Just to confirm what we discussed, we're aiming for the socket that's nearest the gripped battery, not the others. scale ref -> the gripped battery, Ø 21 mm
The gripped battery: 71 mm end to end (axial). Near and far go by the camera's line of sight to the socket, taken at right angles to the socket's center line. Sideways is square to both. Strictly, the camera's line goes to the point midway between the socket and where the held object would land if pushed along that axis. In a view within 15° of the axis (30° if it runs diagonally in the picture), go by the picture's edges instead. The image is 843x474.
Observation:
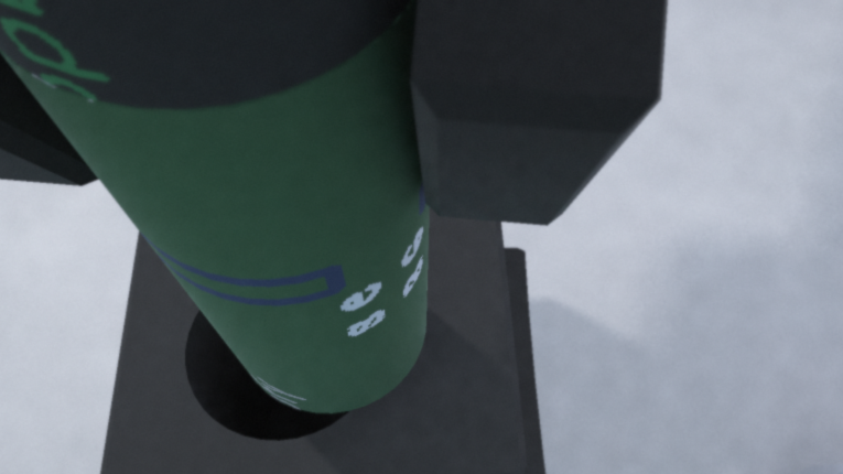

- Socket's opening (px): [283, 344]
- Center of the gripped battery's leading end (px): [332, 321]
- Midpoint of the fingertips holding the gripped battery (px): [211, 161]
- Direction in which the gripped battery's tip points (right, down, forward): [-0.01, 0.39, 0.92]
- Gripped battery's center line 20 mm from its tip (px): [305, 236]
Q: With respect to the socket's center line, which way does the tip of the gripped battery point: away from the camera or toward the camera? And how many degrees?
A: 3 degrees away
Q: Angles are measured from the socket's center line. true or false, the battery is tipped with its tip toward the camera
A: false
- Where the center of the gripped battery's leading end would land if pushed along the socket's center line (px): [338, 342]
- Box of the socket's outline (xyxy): [185, 260, 380, 440]
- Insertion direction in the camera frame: [-0.01, 0.44, 0.90]
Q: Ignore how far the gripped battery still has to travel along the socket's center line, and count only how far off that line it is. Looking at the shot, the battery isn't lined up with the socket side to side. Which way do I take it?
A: Left
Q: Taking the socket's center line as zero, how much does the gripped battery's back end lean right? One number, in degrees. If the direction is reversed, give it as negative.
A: -1
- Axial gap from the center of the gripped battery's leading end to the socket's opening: 6.1 mm
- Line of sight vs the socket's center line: 25 degrees
